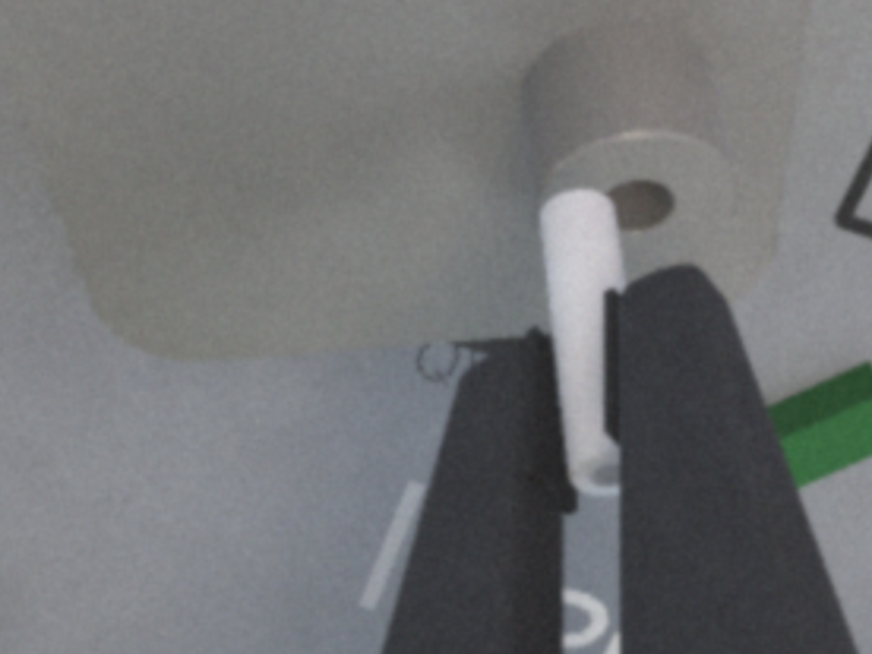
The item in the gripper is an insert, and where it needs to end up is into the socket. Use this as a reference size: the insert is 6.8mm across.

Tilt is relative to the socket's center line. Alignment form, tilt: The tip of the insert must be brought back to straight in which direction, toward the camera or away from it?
The tip must be brought back 2° away from the camera.
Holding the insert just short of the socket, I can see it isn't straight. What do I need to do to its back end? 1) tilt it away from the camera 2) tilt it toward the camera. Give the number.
2
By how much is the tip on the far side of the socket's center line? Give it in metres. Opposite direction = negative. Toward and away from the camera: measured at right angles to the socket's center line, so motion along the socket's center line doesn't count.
-0.0098
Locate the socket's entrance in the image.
(636, 207)
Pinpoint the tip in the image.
(577, 214)
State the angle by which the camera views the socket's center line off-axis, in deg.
49°
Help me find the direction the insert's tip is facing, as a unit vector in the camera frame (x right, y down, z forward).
[-0.10, -0.83, 0.55]
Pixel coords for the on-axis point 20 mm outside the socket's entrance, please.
(663, 371)
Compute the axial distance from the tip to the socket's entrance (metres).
0.0083 m
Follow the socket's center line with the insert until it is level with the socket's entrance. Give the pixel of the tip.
(568, 148)
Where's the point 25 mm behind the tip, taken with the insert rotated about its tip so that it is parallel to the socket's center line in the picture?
(608, 443)
